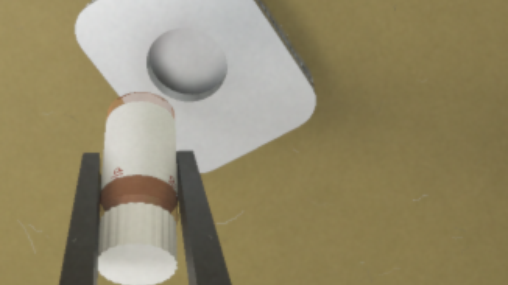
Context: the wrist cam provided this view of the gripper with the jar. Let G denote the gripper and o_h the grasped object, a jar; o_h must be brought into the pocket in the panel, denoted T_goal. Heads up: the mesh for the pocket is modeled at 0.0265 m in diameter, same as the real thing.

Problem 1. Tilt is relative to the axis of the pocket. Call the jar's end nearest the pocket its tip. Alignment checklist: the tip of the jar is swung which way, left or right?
left

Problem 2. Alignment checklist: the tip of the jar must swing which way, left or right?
right

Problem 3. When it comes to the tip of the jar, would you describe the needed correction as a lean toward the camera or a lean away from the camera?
Away

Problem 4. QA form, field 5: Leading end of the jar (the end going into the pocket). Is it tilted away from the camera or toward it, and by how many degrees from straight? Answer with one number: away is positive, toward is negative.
-9°

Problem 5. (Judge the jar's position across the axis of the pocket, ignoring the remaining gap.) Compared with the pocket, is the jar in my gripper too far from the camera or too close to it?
It's too far from the camera.

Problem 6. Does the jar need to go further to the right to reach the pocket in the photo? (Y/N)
Y

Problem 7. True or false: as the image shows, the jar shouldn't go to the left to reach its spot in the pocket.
True
